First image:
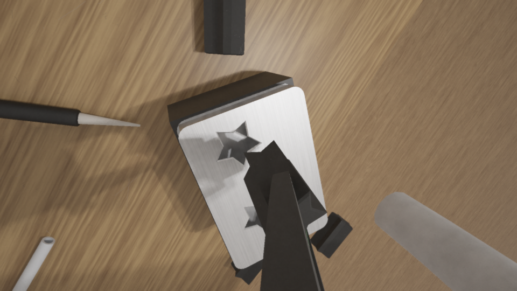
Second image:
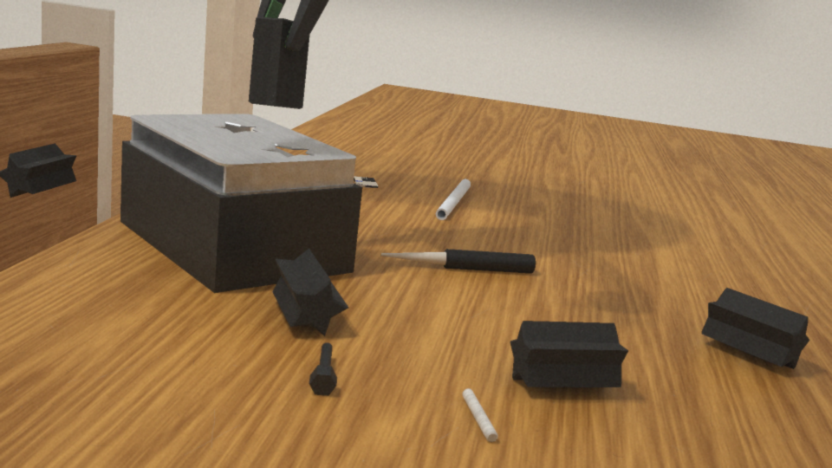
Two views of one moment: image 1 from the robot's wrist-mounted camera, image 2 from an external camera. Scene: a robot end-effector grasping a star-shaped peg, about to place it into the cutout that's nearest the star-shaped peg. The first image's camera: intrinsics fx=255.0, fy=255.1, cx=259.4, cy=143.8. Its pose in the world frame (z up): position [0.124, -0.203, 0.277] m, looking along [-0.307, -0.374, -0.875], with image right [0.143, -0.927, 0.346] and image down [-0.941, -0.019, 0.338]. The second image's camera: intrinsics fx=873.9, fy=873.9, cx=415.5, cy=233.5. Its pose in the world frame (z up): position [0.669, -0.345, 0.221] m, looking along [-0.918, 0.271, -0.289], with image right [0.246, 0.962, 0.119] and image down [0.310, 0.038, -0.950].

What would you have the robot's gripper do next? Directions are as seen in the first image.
Swing the star-shaped peg's back end 3° to the right and 9° toward the top of the picture, pivoting on its tip. Turn it 3° clockwise, as seen from its back end. Move the star-shaped peg 11.8 mm to the left and 4.0 mm toward the top of the picture. Then push it straight in.
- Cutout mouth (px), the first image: (237, 145)
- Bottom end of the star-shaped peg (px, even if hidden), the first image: (264, 162)
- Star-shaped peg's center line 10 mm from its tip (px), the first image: (268, 169)
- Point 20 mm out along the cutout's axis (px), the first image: (244, 154)
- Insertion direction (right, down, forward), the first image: [-0.35, -0.34, 0.88]
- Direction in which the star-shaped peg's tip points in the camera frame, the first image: [-0.29, -0.48, 0.83]
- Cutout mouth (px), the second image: (290, 150)
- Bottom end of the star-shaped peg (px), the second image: (275, 106)
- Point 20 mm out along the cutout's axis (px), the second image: (292, 123)
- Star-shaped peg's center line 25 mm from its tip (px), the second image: (279, 70)
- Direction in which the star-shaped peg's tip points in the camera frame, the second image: [-0.11, 0.98, 0.13]
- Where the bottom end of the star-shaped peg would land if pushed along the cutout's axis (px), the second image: (272, 148)
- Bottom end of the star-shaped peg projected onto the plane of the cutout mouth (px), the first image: (251, 147)
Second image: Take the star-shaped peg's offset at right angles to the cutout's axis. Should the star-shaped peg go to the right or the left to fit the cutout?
It should go to the right.
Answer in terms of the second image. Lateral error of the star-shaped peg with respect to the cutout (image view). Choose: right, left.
Left
